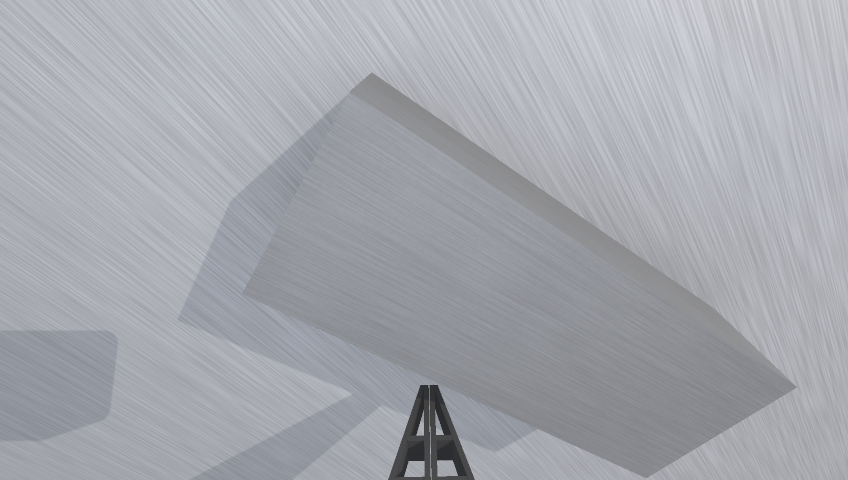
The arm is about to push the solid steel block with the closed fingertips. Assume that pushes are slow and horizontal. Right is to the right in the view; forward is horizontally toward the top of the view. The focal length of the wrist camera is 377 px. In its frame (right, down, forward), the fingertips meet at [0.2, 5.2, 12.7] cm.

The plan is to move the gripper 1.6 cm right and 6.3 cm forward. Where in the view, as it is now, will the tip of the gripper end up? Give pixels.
[493, 228]

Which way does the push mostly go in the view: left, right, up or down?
up

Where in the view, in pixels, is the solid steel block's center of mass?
[527, 302]

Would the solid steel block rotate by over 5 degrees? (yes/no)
yes

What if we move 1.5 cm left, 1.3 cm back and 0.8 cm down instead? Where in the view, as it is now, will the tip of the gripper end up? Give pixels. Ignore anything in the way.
[388, 399]
